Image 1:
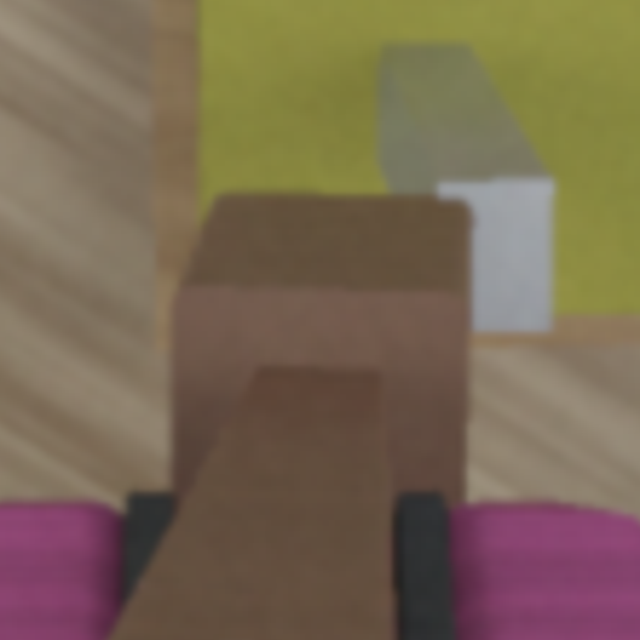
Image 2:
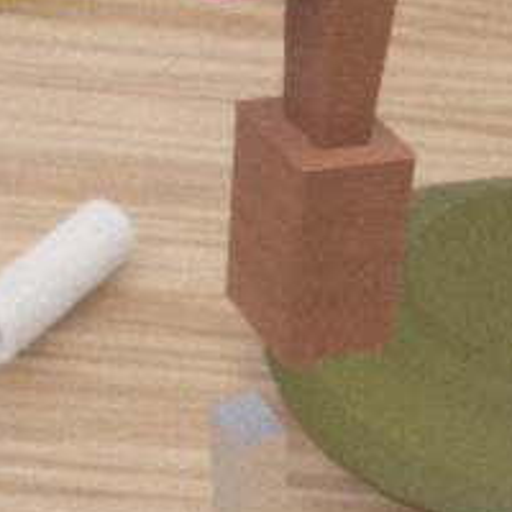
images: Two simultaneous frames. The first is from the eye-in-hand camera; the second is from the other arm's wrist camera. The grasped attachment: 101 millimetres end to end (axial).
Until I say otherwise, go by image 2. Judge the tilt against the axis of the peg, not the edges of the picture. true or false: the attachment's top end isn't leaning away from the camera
false
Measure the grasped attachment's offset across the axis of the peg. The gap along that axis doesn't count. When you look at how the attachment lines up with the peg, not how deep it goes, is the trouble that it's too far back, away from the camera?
Yes
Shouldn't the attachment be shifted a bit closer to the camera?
Yes
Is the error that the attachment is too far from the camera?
Yes
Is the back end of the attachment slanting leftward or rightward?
It slants rightward.
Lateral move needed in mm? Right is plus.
-5 mm
